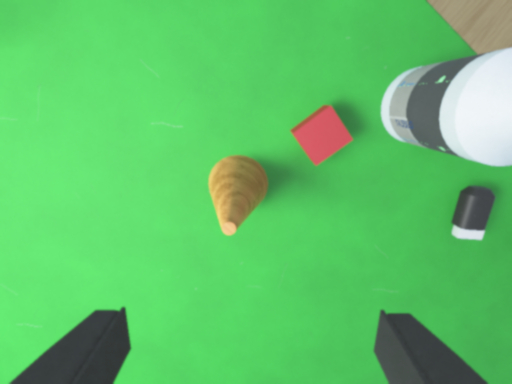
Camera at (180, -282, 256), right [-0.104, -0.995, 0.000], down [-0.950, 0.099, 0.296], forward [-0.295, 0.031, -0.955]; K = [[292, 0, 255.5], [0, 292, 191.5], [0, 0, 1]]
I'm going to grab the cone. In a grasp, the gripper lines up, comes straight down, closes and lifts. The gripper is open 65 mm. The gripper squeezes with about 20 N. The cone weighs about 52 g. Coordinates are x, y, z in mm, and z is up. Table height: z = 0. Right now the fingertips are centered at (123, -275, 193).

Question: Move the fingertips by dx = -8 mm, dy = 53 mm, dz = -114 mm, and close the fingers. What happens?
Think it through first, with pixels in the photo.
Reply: Open fingertips: (125, 214) and (225, 215)
Their height above the table: 79 mm
Way in: a finger hits the cone at (223, 223).
Answer: A finger hits the cone on the way in.
